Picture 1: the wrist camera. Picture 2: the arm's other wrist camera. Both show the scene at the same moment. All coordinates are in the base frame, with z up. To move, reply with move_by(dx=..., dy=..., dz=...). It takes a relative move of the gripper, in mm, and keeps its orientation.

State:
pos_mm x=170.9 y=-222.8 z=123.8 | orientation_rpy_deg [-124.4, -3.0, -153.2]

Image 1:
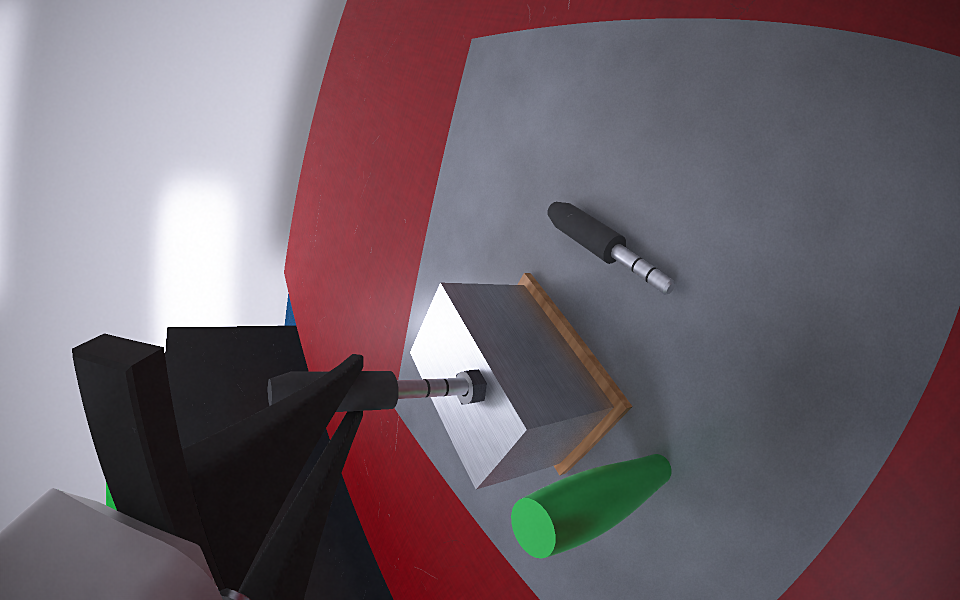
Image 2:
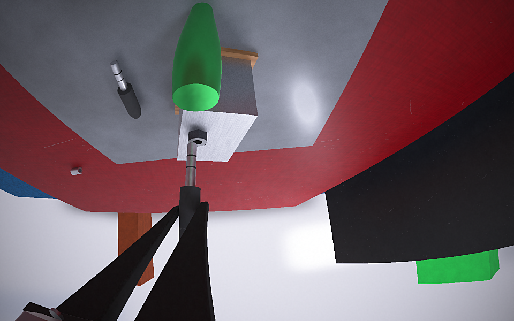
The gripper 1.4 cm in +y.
move_by(dx=0.0, dy=14.0, dz=0.0)
